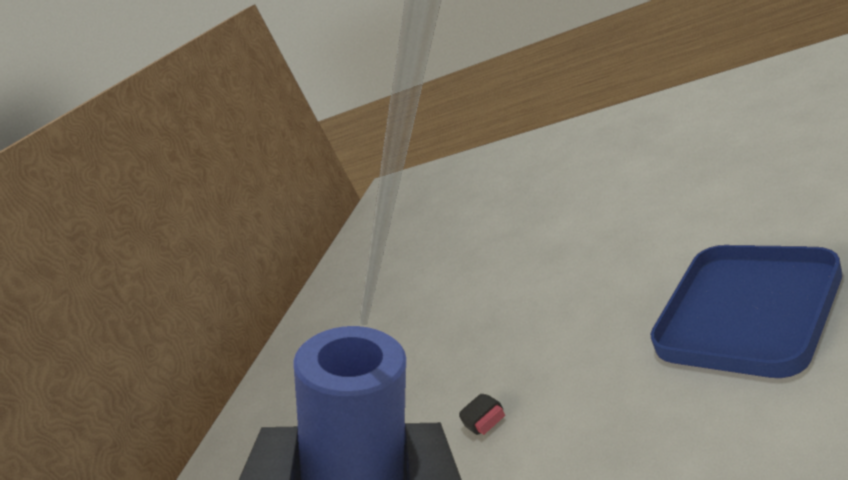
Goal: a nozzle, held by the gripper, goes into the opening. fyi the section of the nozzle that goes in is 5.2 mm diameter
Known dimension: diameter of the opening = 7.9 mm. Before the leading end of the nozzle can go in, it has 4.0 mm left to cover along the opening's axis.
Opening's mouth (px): (350, 356)
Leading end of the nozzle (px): (363, 323)
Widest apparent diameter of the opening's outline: 66 px
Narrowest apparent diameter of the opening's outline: 40 px
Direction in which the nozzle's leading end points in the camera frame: [-0.19, 0.96, 0.19]
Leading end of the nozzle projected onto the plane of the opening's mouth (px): (363, 351)

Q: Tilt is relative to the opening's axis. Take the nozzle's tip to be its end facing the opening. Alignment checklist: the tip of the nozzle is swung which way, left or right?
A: left

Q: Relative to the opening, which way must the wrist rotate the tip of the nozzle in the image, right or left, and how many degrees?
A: Right, 11 degrees

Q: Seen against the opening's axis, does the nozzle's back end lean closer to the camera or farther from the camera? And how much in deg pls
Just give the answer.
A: Farther, 15°

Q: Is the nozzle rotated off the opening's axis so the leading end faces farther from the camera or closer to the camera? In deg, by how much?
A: Closer, 15°

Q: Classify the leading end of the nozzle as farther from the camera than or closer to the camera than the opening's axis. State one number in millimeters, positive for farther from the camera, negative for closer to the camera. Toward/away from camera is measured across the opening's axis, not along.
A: 0.9

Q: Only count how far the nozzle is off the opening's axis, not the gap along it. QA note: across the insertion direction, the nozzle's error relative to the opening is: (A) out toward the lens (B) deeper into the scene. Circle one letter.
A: B
